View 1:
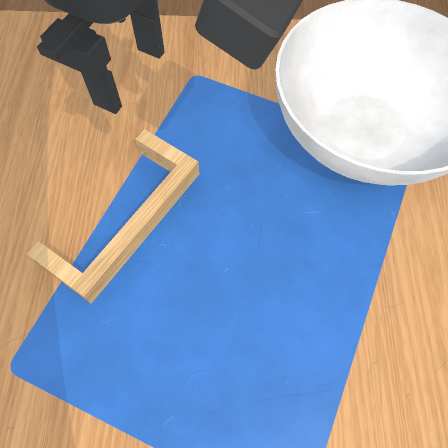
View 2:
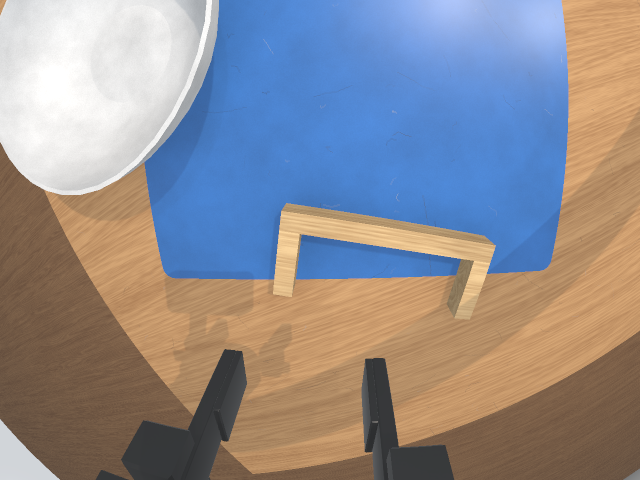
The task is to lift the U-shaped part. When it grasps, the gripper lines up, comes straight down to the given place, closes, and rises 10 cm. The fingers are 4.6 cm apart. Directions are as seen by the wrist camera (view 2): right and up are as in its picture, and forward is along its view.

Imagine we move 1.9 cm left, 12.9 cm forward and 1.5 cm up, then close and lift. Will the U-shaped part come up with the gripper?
Yes.

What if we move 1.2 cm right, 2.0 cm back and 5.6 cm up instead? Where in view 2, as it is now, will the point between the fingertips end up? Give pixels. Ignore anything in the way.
(338, 222)

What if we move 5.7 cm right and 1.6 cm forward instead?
(432, 353)

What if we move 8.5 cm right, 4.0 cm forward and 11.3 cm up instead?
(464, 125)

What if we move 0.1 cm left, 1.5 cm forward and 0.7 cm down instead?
(303, 372)

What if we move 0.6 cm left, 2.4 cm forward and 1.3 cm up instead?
(291, 325)

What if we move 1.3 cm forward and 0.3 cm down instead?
(304, 366)

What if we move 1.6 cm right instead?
(344, 372)

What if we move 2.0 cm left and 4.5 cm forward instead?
(269, 337)
